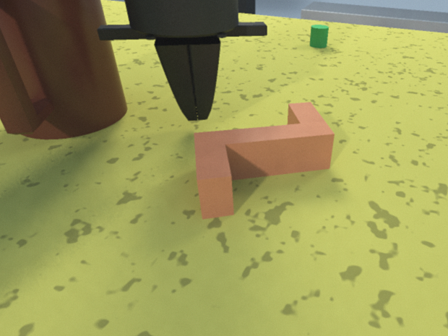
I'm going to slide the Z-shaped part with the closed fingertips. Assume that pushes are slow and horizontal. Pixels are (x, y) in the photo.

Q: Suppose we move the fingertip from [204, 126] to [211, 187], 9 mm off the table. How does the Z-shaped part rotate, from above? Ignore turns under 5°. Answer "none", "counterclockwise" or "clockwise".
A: counterclockwise
